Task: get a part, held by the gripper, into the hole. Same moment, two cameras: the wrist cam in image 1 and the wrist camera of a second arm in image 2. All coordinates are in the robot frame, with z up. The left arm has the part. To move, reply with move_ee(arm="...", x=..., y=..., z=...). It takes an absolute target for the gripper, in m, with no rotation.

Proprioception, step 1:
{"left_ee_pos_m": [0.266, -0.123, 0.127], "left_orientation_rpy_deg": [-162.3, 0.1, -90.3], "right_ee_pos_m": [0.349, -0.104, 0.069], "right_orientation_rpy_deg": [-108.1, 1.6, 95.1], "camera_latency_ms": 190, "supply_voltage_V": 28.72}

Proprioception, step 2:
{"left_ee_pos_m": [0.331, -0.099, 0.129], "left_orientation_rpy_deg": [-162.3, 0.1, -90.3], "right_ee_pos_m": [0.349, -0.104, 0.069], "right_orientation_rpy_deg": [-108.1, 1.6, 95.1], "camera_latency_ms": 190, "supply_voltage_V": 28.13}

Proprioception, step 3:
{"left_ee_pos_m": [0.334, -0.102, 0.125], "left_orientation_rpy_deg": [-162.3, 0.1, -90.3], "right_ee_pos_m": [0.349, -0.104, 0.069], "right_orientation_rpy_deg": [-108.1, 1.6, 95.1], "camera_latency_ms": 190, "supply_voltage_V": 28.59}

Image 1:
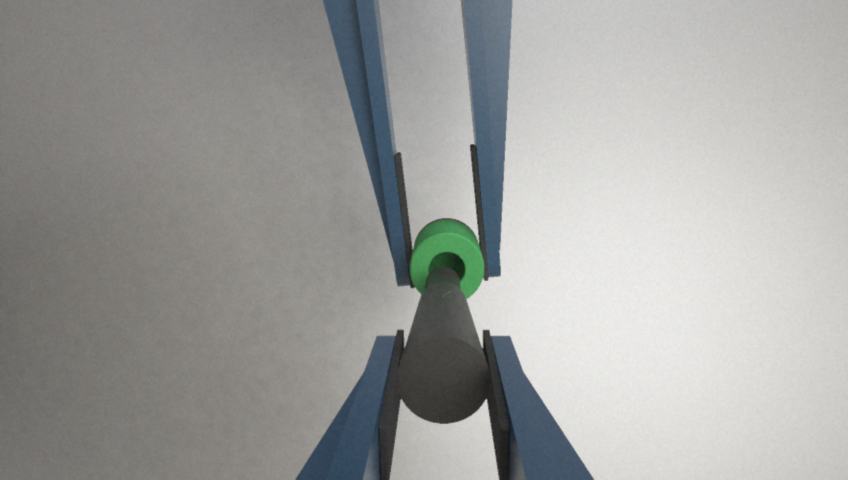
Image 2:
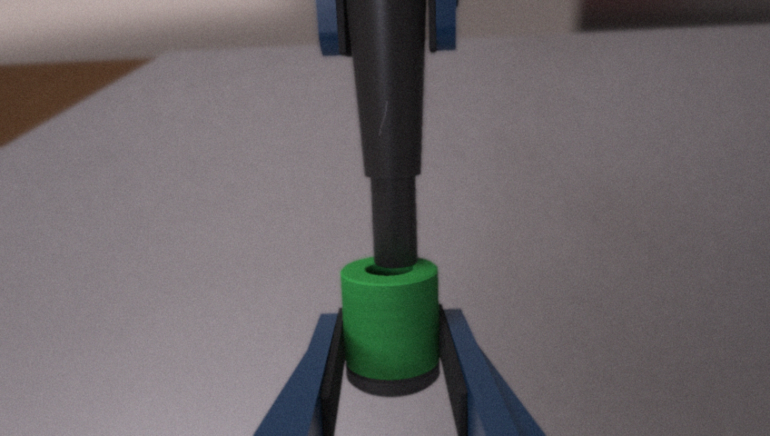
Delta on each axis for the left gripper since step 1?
[0.068, 0.021, -0.002]
